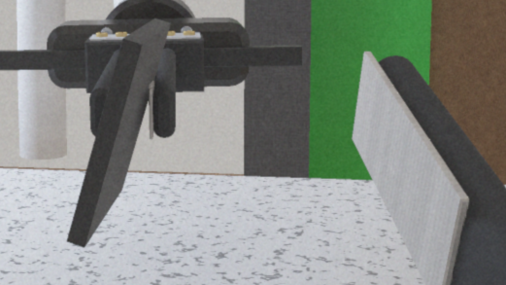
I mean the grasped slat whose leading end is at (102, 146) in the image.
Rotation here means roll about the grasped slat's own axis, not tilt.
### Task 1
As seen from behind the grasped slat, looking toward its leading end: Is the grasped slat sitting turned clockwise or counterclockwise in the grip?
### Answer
Counterclockwise
